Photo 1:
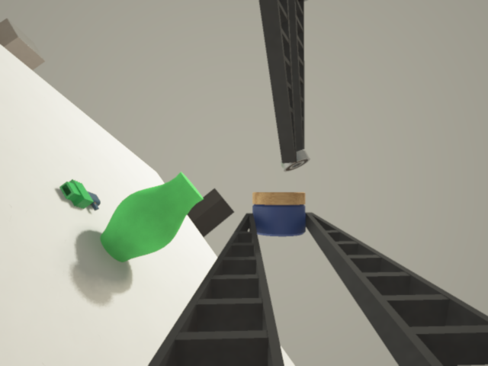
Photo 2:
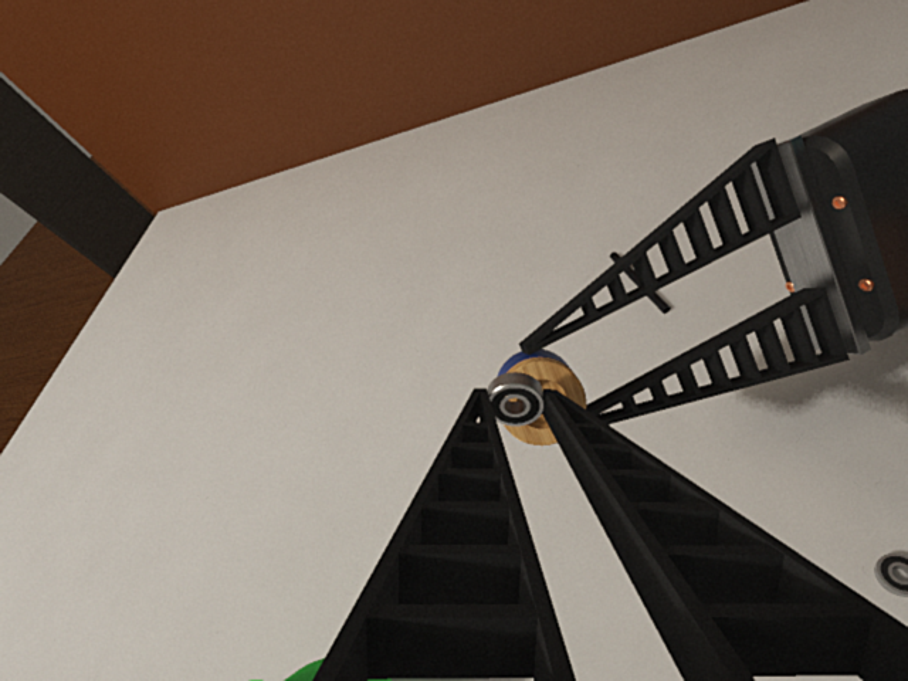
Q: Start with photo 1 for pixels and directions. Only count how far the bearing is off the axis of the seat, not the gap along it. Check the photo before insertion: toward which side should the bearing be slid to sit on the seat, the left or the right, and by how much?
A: The left, 11 mm

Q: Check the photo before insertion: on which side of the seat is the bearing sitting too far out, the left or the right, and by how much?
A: The right, 11 mm

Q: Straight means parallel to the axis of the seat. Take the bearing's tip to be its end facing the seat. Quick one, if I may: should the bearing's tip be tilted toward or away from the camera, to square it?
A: Away

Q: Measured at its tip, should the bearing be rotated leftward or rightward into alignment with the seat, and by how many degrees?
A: Leftward, 24°

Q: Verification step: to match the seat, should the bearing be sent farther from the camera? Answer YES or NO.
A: NO

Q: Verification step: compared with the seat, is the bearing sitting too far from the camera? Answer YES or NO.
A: YES
